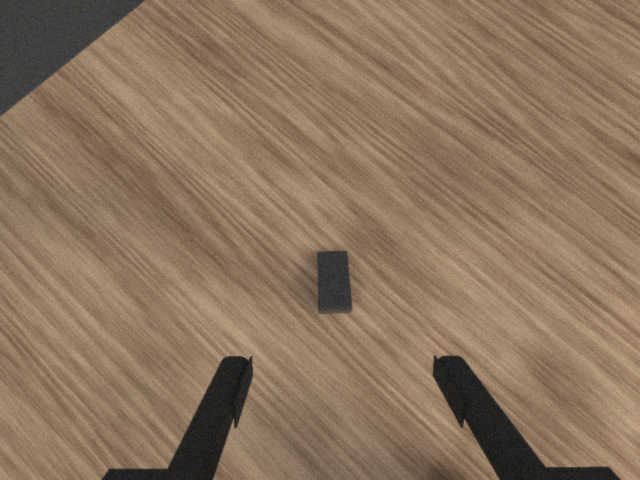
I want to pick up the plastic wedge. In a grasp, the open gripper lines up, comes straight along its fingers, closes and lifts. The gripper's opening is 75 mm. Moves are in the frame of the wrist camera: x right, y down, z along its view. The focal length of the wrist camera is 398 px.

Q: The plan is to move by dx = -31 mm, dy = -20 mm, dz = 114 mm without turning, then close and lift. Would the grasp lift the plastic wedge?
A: No

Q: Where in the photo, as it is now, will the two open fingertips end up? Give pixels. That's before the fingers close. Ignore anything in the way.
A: (235, 286) and (342, 286)

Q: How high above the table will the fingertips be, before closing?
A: 14 mm

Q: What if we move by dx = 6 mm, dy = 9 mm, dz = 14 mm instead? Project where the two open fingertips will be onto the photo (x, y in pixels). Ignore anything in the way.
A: (271, 375) and (437, 374)

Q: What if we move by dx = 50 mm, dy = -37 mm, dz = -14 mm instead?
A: (377, 281) and (574, 281)

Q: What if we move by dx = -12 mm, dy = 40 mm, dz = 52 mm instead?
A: (246, 410) and (383, 409)

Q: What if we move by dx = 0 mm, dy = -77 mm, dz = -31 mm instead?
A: (237, 166) and (459, 166)

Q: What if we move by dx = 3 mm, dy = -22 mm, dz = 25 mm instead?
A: (266, 303) and (423, 303)

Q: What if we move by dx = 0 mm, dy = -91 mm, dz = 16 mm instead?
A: (258, 155) and (422, 154)

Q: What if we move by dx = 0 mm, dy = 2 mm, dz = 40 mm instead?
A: (265, 345) and (410, 345)
